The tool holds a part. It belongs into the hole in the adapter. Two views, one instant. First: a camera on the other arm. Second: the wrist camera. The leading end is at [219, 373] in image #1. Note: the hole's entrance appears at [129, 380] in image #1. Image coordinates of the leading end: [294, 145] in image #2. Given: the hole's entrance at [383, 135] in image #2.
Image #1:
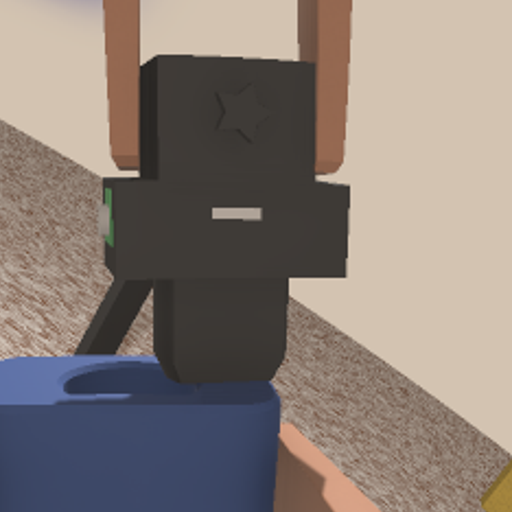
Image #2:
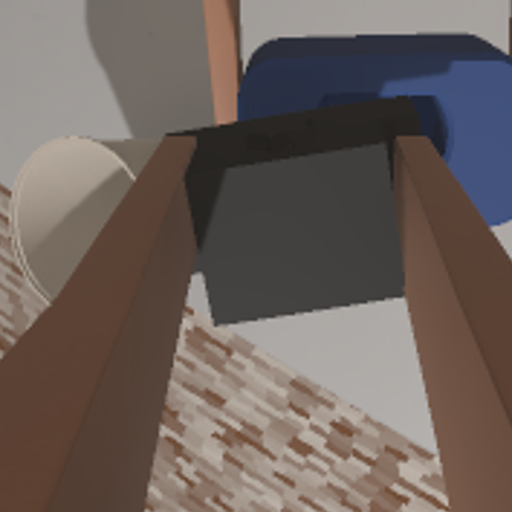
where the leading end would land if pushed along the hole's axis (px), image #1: [218, 379]
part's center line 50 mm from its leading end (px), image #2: [297, 231]
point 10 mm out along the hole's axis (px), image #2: [388, 147]

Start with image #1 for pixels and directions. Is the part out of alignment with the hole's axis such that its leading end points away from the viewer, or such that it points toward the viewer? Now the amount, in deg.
0 deg

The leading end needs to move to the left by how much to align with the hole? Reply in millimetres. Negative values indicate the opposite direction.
+15.4

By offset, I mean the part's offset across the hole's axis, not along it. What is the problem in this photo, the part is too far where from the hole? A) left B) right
B
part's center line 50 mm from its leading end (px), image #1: [222, 79]

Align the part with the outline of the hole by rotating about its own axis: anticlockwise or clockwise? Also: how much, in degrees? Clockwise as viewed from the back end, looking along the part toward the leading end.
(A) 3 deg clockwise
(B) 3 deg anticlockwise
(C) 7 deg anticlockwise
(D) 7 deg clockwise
D

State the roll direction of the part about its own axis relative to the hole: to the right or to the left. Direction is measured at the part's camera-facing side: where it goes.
right

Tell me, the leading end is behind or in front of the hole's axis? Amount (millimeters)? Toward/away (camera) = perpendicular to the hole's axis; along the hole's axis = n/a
behind, 2.1 mm

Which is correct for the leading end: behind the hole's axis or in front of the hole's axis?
behind
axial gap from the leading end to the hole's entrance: 1.1 mm
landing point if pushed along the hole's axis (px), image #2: [294, 144]

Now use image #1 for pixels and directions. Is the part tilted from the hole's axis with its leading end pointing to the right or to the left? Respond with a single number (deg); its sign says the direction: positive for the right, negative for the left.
+1
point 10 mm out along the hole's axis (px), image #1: [130, 323]
